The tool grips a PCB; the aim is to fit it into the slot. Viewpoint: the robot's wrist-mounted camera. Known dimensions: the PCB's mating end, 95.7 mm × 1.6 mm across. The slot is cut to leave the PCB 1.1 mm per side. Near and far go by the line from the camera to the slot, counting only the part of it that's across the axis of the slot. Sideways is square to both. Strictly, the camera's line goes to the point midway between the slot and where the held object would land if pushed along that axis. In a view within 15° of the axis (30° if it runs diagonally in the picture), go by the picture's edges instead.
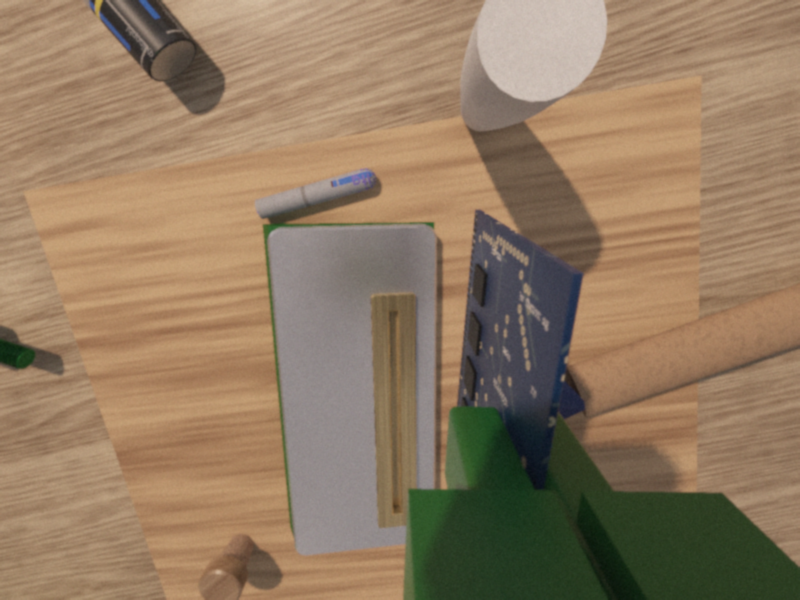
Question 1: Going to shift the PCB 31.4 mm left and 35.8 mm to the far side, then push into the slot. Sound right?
No. Swing the PCB's tail end 5° right and 4° to the near side, pivoting on its leading end. Roll it 2° counterclockwise, as seen from its tail end. Then make that move, and guide it straight in.
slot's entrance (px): (395, 419)
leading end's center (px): (463, 359)
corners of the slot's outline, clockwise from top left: (389, 312), (398, 312), (401, 513), (393, 513)
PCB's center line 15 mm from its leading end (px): (473, 383)
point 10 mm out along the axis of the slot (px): (398, 431)
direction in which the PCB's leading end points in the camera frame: [-0.06, -0.34, 0.94]
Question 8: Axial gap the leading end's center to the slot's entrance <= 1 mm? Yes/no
no
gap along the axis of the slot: 43.7 mm
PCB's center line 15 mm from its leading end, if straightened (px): (477, 379)
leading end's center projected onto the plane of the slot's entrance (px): (435, 320)
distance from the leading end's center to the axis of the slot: 47.6 mm
